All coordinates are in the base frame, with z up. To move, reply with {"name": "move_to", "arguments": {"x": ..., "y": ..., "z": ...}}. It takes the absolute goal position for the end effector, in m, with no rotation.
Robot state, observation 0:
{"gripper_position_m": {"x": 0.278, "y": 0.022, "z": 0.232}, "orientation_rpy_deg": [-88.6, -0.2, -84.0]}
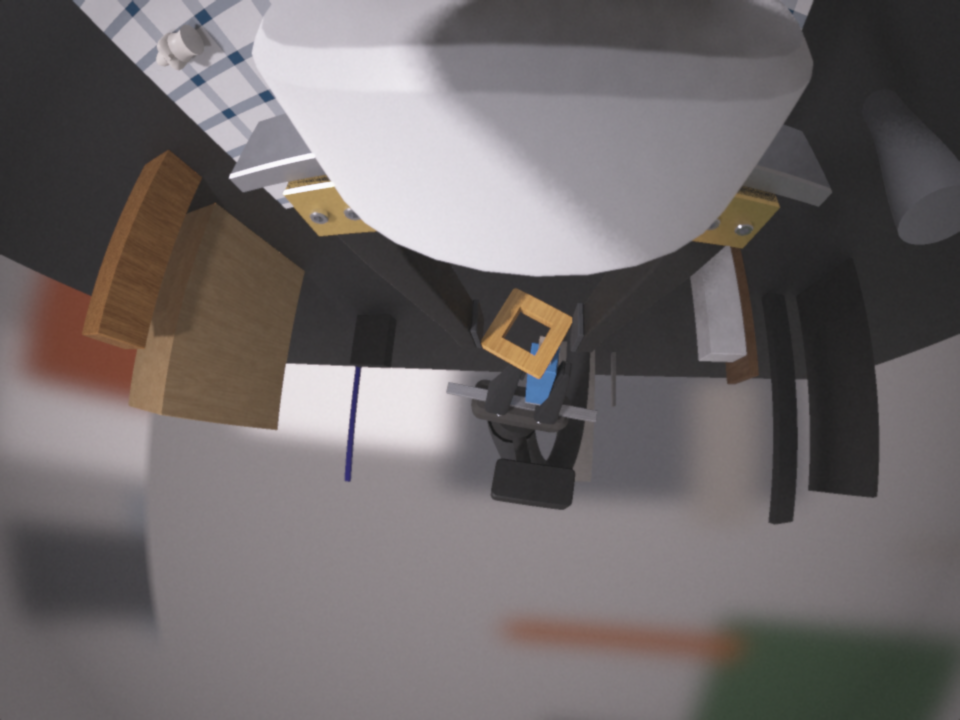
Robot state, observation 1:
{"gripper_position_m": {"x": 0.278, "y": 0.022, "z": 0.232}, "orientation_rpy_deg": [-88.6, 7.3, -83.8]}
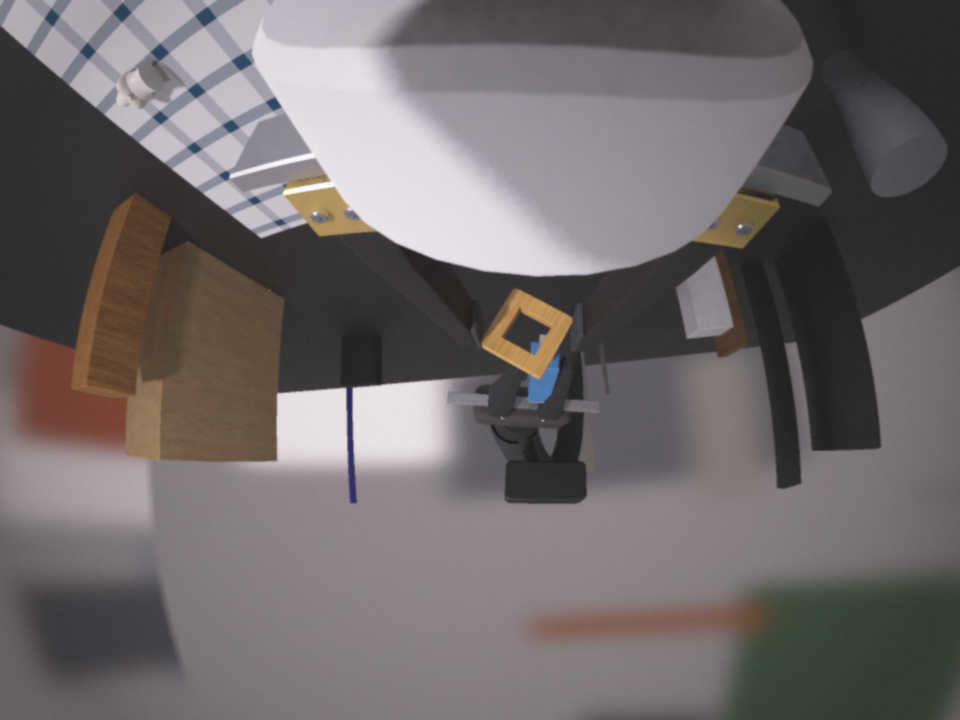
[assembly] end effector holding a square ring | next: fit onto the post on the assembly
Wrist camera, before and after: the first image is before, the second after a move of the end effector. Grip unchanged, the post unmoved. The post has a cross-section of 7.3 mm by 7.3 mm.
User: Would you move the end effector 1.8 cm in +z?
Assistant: {"name": "move_to", "arguments": {"x": 0.278, "y": 0.022, "z": 0.250}}
